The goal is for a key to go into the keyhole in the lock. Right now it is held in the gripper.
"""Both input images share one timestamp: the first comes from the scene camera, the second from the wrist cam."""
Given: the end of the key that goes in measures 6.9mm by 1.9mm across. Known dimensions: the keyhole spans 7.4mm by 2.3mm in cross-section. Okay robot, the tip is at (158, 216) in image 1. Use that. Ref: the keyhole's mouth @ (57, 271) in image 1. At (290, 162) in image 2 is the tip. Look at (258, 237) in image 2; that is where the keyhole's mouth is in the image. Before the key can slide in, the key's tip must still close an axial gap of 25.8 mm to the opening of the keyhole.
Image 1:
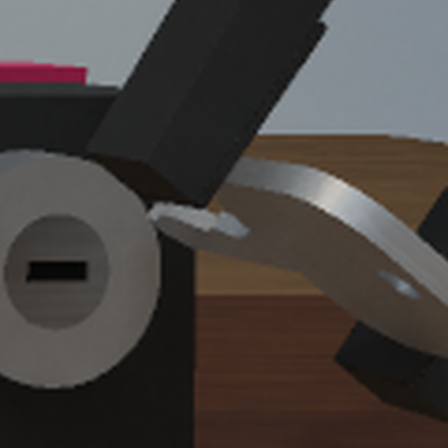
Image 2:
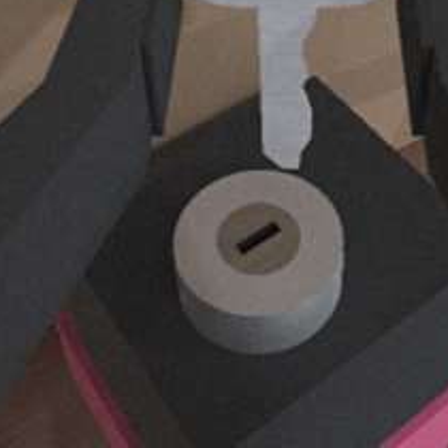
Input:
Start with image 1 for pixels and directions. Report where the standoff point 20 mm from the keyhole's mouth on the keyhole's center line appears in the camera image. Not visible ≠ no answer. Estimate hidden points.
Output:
(132, 293)

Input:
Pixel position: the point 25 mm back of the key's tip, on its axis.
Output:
(274, 242)

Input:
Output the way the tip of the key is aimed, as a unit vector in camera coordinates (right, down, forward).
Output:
[-0.33, 0.05, 0.94]

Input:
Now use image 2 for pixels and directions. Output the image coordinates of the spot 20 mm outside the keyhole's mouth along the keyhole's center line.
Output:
(254, 150)

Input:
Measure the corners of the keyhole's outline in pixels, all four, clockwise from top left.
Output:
(234, 245), (273, 220), (282, 230), (242, 255)

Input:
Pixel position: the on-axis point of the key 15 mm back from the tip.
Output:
(289, 81)

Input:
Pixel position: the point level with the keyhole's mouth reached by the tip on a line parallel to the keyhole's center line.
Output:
(291, 277)

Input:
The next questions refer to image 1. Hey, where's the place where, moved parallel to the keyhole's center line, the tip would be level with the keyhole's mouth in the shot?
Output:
(58, 195)

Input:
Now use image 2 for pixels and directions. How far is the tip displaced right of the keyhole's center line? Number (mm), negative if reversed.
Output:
4.8

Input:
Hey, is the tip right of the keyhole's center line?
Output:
yes

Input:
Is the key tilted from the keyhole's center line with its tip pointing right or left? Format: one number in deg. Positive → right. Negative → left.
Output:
0

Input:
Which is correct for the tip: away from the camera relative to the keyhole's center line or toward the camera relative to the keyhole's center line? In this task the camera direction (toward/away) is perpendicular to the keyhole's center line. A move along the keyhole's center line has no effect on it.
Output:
toward

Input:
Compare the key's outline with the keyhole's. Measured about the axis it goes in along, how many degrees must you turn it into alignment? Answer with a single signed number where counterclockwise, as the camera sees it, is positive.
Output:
+37 degrees

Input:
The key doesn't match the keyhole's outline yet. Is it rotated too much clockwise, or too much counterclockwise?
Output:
It's rotated too much clockwise.
